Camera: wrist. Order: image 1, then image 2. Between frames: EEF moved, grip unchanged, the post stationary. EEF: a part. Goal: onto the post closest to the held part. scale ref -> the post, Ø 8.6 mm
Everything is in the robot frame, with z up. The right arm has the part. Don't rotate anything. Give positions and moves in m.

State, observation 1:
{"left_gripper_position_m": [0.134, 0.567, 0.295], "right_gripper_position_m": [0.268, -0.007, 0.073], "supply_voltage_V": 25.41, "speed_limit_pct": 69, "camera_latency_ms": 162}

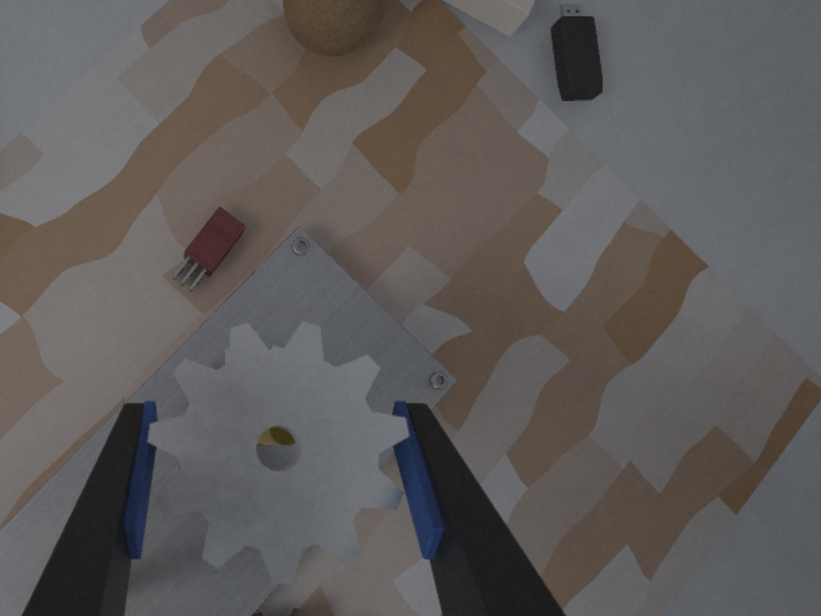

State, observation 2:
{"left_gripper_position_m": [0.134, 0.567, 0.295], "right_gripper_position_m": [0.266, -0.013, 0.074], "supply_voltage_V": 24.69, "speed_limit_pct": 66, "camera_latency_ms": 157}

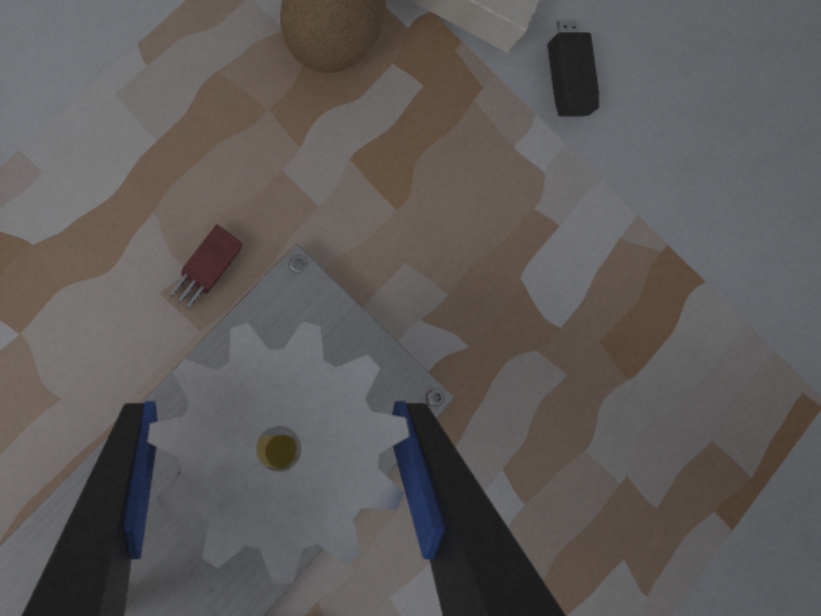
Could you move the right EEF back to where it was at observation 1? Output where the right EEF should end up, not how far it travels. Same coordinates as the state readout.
[0.268, -0.007, 0.073]
